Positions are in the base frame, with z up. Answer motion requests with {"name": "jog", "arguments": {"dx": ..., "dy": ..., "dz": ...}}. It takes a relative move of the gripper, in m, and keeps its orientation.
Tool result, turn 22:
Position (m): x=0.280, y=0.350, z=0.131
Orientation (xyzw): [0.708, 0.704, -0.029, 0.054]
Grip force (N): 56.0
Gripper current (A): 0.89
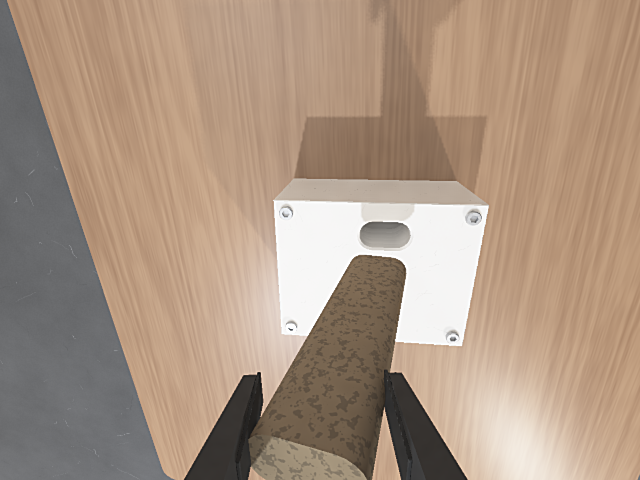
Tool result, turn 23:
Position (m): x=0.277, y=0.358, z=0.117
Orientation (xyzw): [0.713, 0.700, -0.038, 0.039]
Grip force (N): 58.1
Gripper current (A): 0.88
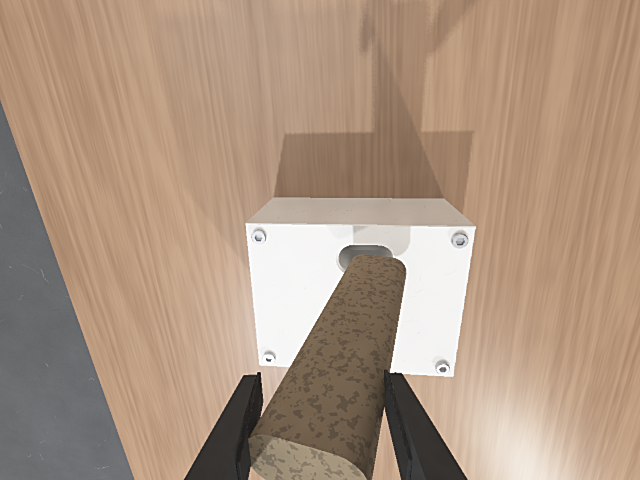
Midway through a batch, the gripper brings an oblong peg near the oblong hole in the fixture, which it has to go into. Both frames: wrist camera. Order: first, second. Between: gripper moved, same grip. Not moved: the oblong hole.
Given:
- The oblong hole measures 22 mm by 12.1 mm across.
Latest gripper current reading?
0.88 A
